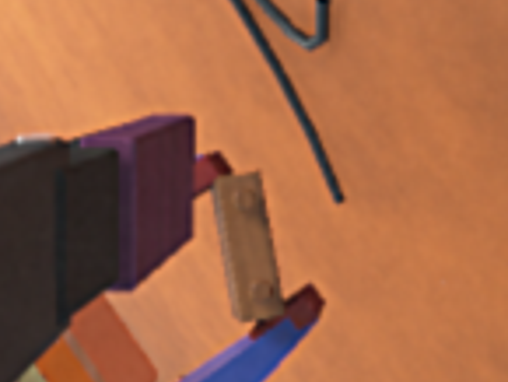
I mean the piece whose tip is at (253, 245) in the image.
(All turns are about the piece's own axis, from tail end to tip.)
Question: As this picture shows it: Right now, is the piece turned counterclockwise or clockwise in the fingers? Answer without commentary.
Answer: Clockwise

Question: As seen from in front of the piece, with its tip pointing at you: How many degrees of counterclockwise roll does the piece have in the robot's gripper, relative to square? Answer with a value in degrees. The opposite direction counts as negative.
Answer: -25

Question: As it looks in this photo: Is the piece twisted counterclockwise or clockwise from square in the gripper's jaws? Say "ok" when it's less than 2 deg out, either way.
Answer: Clockwise
